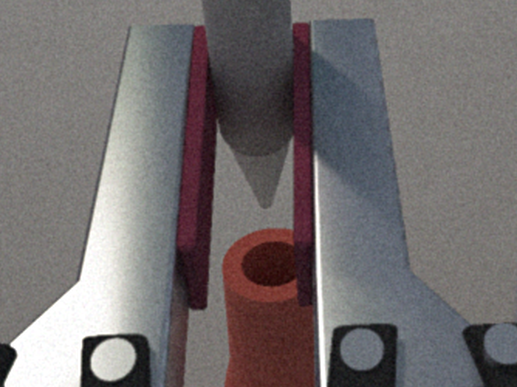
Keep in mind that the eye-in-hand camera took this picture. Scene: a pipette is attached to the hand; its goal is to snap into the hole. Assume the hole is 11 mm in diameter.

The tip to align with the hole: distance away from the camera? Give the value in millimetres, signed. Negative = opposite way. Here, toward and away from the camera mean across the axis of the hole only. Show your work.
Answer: Tip at (266, 203), hole at (273, 263)
Gap along the axis ≈ 20.8 mm
Pushed straight in, it lands at (271, 297)
Its miss has a component of 34.2 px nearer to the camera
Scale that way ≈ 4.28 px/mm
Offset = 34.2 / 4.28 = 8.0 mm
Answer: 8.0
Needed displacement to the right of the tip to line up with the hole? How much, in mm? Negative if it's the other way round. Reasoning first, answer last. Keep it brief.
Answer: Tip at (266, 203), hole at (273, 263)
Gap along the axis ≈ 20.8 mm
Pushed straight in, it lands at (271, 297)
Its miss has a component of 3.4 px to the left
Scale that way ≈ 5.84 px/mm
Offset = 3.4 / 5.84 = 0.6 mm
Answer: 0.6
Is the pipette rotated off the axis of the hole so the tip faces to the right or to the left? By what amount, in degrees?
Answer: Right, 1°
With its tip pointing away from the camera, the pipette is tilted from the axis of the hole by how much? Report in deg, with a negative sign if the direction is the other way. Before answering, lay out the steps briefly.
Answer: Tip at (266, 203)
30 mm back along its center line: (254, 84)
If it were straight, that would be at (256, 45)
The difference has a component of 31.8 px nearer to the camera
At about 3.95 px/mm, that's 31.8 / 3.95 = 8.1 mm
Its tail end leans asin(8.1 / 30) = 16° that way, so its tip points further from the camera
Answer: 16
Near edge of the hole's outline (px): (274, 286)
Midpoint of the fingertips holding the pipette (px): (255, 57)
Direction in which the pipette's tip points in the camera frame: [-0.01, 0.71, 0.71]
